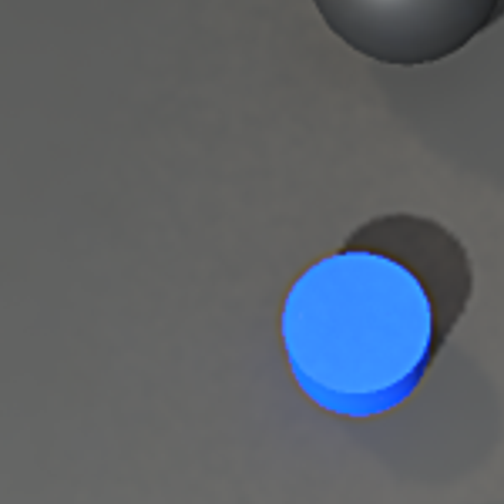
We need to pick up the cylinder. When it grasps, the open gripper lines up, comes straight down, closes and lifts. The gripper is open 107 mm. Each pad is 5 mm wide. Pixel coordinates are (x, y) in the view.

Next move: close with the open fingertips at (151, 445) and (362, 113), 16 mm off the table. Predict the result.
The fingers miss it, and close on air.
